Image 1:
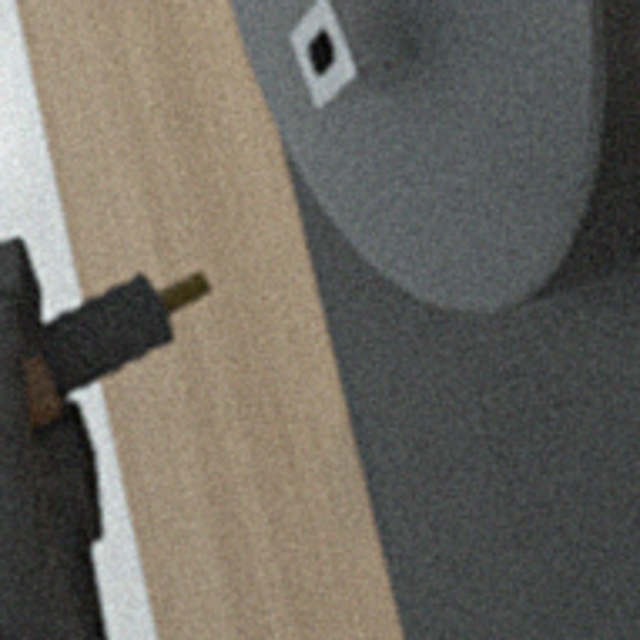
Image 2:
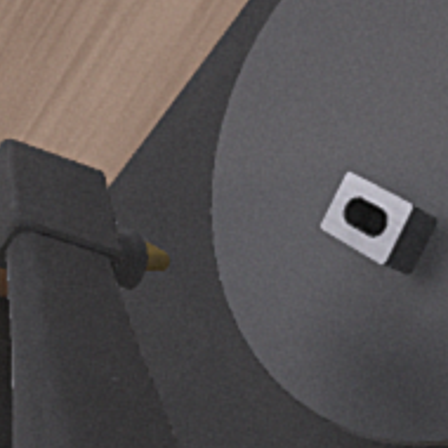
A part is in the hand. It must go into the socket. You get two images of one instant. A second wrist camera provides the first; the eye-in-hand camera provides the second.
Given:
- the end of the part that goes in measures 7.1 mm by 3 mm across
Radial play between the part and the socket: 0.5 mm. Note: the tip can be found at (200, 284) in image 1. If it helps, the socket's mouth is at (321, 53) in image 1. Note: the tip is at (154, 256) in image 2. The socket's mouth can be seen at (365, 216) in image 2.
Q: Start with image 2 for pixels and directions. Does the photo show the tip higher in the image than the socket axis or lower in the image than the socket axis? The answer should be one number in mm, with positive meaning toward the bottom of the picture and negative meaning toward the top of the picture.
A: 16.9
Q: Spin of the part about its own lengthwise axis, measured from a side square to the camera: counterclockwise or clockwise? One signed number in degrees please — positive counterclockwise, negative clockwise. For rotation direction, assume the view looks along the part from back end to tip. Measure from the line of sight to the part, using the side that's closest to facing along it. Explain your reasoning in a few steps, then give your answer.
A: Across its tip, its midline runs from (152, 265) to (157, 247)
Square to the camera, that would run from (154, 265) to (155, 246)
So it's rolled about 22° clockwise
Final answer: -22
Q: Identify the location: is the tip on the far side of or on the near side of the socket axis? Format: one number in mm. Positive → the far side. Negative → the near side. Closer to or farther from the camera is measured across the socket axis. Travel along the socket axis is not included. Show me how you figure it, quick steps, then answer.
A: Image 2: tip at (154, 256), socket at (365, 216)
Image 1: tip at (200, 284), socket at (321, 53)
Let g be the gap along the axis, d the offset away from image 2's camera, and s the offset downward in image 2
s ≈ 16.9 mm
In image 2 it looks 26.6 mm out along the axis: 0.59 g + 0.81 d - 0.08 s = 26.6
In image 1 it looks 21.5 mm out along the axis: 0.92 g + 0.36 d - 0.15 s = 21.5
Solving: g = 17.7 mm, d = 21.7 mm
Final answer: 21.7
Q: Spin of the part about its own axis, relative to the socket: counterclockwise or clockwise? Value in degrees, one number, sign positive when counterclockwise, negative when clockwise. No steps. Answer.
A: 3
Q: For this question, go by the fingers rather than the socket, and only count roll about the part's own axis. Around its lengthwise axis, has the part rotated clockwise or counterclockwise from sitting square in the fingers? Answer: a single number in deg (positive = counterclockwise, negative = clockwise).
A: 27
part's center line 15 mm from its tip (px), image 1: (94, 339)
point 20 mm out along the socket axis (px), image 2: (287, 180)
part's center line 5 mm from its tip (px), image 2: (131, 255)
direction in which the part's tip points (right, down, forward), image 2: [0.83, 0.04, 0.56]
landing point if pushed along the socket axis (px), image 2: (228, 279)
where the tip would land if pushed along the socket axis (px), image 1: (330, 249)
